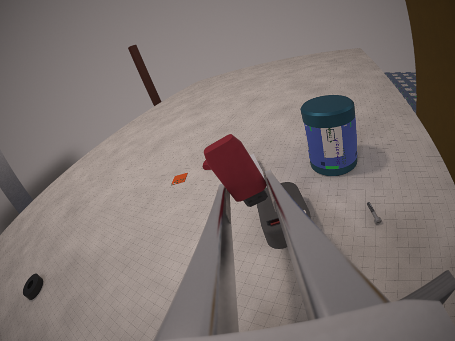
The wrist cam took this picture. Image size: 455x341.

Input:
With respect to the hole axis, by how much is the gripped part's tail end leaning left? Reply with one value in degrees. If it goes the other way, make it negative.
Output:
+12
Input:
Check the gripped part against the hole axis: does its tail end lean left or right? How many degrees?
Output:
left, 12°
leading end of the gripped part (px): [257, 201]
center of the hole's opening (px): [278, 221]
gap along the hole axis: 27 mm
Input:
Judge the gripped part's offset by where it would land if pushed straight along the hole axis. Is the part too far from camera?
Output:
No
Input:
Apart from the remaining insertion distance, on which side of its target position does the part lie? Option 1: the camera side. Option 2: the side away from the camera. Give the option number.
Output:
1
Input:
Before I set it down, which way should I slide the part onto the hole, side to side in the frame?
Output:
Right
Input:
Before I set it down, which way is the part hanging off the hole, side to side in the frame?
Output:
Left
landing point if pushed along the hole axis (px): [267, 229]
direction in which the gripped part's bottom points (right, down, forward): [0.51, 0.71, 0.48]
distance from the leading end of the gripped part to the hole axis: 10 mm
